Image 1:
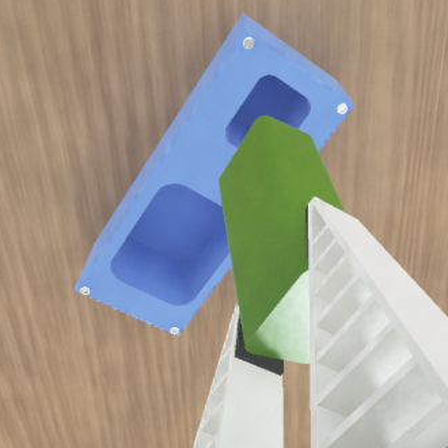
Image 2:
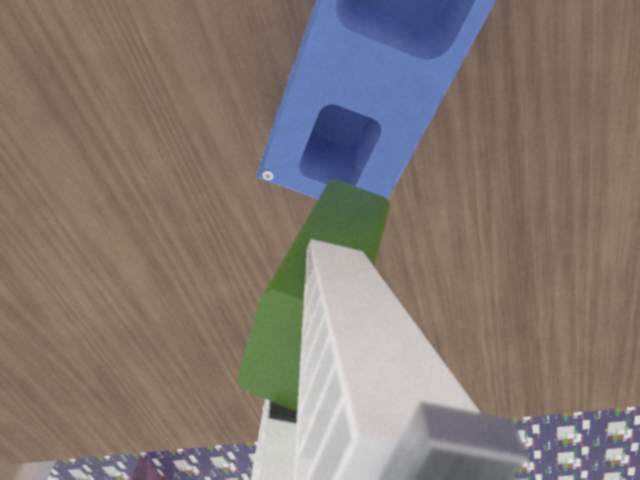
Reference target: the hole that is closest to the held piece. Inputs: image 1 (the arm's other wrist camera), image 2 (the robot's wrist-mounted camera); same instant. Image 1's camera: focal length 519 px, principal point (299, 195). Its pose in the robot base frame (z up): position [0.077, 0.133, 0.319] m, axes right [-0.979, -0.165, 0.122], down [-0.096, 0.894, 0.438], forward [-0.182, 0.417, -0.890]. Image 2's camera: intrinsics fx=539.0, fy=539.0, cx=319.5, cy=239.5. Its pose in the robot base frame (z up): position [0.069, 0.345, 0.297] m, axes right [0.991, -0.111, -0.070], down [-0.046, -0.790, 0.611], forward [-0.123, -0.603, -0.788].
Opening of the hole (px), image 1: (267, 120)
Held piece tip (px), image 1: (265, 161)
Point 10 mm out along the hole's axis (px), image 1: (269, 126)
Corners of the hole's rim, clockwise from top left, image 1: (265, 69), (316, 104), (269, 167), (219, 137)
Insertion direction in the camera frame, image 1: [-0.12, -0.44, 0.89]
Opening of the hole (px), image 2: (338, 149)
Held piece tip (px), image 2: (346, 229)
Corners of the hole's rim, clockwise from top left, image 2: (323, 100), (386, 123), (352, 193), (294, 173)
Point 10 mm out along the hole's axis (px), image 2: (337, 159)
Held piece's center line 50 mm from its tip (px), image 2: (319, 294)
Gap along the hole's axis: 64.7 mm
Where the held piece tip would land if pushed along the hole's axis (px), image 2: (350, 152)
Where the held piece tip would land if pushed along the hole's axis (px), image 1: (257, 114)

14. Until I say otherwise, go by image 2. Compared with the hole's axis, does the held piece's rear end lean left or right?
Left

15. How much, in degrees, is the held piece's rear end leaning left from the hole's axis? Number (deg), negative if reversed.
+9

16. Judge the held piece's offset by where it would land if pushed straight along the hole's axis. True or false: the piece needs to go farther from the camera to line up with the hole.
False

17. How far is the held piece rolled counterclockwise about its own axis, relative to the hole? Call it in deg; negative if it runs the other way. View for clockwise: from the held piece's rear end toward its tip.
+5

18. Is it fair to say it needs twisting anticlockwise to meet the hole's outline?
No

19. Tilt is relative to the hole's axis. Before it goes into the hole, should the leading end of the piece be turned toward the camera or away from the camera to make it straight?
toward
